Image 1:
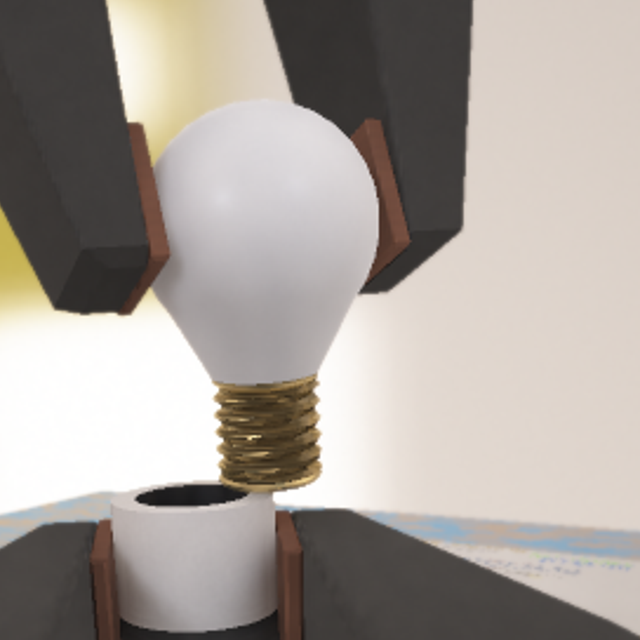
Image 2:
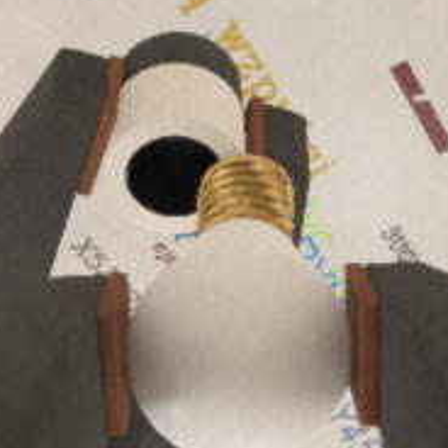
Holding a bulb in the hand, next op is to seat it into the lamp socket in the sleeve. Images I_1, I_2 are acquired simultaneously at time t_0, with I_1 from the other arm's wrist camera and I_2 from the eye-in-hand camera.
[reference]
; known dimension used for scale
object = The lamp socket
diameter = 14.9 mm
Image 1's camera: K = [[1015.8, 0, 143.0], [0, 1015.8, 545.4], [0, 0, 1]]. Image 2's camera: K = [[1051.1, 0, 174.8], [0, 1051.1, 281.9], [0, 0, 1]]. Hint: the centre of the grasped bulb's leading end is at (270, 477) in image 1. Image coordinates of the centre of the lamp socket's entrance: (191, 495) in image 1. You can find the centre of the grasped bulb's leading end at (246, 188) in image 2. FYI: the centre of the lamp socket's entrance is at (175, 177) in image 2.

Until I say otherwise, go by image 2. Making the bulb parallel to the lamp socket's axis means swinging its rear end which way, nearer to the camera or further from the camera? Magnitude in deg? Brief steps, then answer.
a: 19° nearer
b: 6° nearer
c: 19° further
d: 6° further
Leading end at (246, 188)
30 mm back along its center line: (239, 344)
If it were straight, that would be at (254, 328)
The difference has a component of 17.3 px further from the camera
At about 5.62 px/mm, that's 17.3 / 5.62 = 3.1 mm
Its rear end leans asin(3.1 / 30) = 6° that way, so its leading end points nearer to the camera
Answer: b

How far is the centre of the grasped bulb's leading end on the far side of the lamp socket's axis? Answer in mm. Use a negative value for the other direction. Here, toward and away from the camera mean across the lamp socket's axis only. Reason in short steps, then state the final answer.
Image 2: leading end at (246, 188), lamp socket at (175, 177)
Image 1: leading end at (270, 477), lamp socket at (191, 495)
Let g be the gap along the axis, d the offset away from image 2's camera, and s the offset to the right in image 2
s ≈ 10.6 mm
In image 2 it looks 1.2 mm out along the axis: 0.58 g + 0.81 d - 0.05 s = 1.2
In image 1 it looks 1.7 mm out along the axis: 0.98 g - 0.18 d + 0.06 s = 1.7
Solving: g = 1.3 mm, d = 1.2 mm
Answer: 1.2

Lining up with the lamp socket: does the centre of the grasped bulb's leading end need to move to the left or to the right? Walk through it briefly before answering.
Leading end at (246, 188), lamp socket at (175, 177)
Gap along the axis ≈ 1.2 mm
Pushed straight in, it lands at (246, 183)
Its miss has a component of 71.0 px to the right
Scale that way ≈ 6.73 px/mm
Offset = 71.0 / 6.73 = 10.5 mm
Answer: left

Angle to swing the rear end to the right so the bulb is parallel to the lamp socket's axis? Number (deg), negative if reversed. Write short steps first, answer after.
Leading end at (246, 188)
30 mm back along its center line: (239, 344)
If it were straight, that would be at (254, 328)
The difference has a component of 15.2 px to the left
At about 7.84 px/mm, that's 15.2 / 7.84 = 1.9 mm
Its rear end leans asin(1.9 / 30) = 4° that way, so its leading end points to the right
Answer: 4
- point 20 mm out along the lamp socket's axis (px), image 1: (182, 338)
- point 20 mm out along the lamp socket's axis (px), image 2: (172, 264)
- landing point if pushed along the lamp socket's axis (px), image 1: (270, 487)
